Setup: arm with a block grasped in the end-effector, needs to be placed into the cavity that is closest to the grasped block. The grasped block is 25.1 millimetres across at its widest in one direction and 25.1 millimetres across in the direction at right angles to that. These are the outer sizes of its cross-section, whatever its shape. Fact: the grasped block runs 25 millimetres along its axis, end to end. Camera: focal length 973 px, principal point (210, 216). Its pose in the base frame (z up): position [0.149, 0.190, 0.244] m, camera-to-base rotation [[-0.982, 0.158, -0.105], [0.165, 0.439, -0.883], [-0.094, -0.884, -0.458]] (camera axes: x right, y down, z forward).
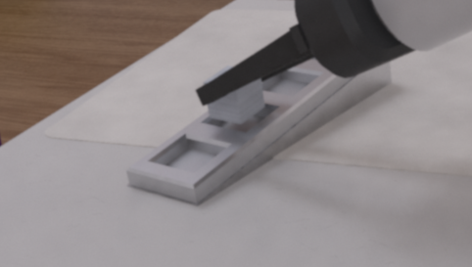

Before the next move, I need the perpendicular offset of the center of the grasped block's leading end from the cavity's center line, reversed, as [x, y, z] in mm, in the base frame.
[-1.4, 1.4, 0.0]

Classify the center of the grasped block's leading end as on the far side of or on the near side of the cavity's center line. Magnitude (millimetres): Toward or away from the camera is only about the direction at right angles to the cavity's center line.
1.2 mm to the far side

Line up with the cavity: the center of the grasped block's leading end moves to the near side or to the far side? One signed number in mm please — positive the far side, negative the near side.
-1.2

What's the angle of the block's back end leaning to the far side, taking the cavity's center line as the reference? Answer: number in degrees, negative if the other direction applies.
0

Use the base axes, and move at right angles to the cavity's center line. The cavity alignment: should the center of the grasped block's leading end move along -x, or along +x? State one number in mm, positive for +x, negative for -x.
-1.4

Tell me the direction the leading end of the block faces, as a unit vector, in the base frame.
[-0.08, -0.07, -0.99]

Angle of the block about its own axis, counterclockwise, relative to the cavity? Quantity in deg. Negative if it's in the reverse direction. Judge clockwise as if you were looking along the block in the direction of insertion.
0
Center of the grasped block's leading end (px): (237, 112)
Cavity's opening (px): (240, 114)
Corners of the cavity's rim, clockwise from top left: (204, 121), (235, 99), (275, 107), (245, 130)
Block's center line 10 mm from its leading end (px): (234, 97)
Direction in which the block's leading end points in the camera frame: [0.16, 0.83, 0.53]
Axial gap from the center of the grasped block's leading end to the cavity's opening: 1.2 mm
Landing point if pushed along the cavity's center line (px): (237, 114)
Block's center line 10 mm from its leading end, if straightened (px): (234, 97)
